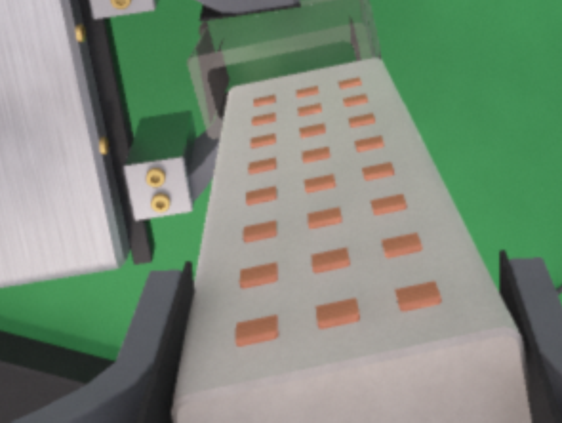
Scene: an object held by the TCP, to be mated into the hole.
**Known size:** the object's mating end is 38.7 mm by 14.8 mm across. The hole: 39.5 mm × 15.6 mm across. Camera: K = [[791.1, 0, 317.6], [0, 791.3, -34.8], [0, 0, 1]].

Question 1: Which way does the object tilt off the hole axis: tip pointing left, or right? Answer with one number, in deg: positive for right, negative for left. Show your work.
Tip at [310, 100]
50 mm back along its center line: [323, 187]
If it were straight, that would be at [300, 211]
The difference has a component of 19.2 px right
At about 5.45 px/mm, that's 19.2 / 5.45 = 3.5 mm
Its tail end leans asin(3.5 / 50) = 4° that way, so its tip points left
So: -4
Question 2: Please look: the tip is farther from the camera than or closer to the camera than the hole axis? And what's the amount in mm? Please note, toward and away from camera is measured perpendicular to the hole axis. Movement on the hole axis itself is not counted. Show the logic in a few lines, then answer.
Tip at [310, 100], hole at [284, 81]
Gap along the axis ≈ 14.1 mm
Pushed straight in, it lands at [312, 78]
Its miss has a component of 7.5 px closer to the camera
Scale that way ≈ 3.55 px/mm
Offset = 7.5 / 3.55 = 2.1 mm
So: 2.1 mm closer
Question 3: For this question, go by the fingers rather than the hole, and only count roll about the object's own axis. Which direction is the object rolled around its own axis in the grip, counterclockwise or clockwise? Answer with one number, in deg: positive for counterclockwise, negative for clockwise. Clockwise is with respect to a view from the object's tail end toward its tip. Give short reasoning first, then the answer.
Across its tip, its midline runs from [235, 115] to [385, 84]
Square in the fingers, that would run from [234, 105] to [386, 94]
So it's rolled about 8° counterclockwise
So: 8
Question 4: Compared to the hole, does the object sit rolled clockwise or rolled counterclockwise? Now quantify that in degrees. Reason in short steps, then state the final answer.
Across its tip, its midline runs from [235, 115] to [385, 84]
Matched to the hole, that would run from [236, 118] to [384, 82]
So it's rolled about 2° clockwise
So: 2° clockwise
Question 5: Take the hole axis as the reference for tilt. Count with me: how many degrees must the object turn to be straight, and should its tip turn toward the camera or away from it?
6 degrees, toward the camera.
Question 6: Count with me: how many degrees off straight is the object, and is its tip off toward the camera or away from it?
6 degrees, away from the camera.
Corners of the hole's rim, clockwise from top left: [204, 69], [351, 39], [364, 94], [220, 123]
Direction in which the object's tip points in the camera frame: [-0.06, -0.15, 0.99]
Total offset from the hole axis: 7.4 mm
